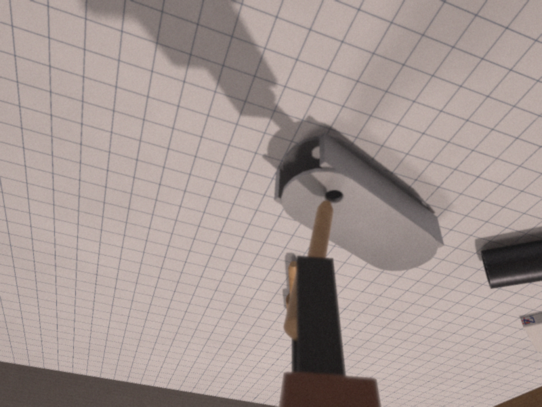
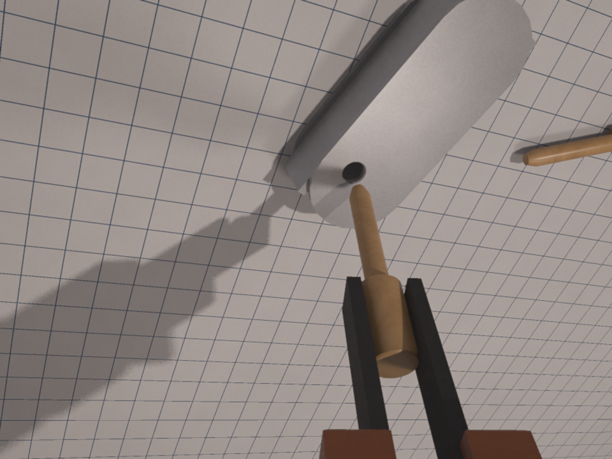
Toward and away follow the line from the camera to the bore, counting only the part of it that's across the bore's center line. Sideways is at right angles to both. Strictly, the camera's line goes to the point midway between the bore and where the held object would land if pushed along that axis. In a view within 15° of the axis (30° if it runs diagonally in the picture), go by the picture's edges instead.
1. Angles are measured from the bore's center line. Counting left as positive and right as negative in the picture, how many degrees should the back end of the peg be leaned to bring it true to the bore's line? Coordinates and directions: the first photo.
-7.3°
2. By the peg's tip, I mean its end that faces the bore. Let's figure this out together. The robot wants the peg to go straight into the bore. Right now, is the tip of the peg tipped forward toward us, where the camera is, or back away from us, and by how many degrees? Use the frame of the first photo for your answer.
Back away from us, 12.0 degrees.
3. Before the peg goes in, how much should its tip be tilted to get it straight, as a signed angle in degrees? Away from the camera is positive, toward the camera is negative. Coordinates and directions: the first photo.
-12.0°
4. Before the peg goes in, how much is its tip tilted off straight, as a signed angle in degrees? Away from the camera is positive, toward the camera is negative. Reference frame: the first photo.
+12.0°
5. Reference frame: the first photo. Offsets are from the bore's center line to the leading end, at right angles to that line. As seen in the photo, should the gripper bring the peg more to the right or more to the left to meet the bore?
It should bring it more to the right.
